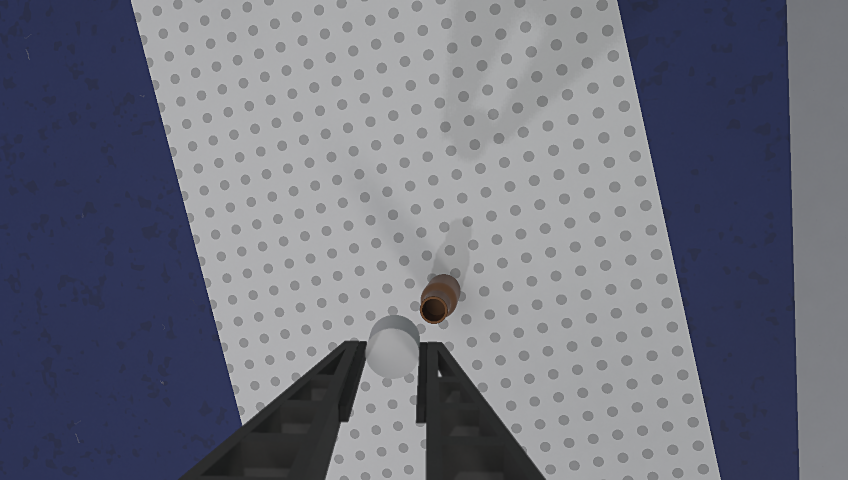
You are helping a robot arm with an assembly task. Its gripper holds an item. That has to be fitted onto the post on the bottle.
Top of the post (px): (433, 310)
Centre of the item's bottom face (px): (394, 338)
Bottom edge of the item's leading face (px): (395, 361)
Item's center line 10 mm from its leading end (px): (392, 350)
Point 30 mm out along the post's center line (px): (424, 327)
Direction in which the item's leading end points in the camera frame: [0.01, -0.20, 0.98]
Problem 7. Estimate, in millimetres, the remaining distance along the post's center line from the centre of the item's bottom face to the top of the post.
Hard to tell from nearly end-on: about 48 to 72 mm. A look from the side would settle it.
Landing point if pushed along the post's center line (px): (419, 302)
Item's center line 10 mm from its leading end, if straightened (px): (388, 347)
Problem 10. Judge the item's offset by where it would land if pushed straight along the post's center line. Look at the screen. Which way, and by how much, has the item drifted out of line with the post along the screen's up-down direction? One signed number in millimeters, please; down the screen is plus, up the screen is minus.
-3.0 mm
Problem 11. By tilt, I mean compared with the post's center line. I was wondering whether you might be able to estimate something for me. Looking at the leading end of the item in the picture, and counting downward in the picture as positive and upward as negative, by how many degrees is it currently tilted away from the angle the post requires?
-7°
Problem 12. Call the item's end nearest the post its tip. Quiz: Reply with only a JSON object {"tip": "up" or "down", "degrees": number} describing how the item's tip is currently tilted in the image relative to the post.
{"tip": "up", "degrees": 7}
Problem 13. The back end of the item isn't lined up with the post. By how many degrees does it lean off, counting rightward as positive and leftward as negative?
+7°
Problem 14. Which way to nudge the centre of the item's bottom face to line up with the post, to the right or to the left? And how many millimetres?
6.1 mm right
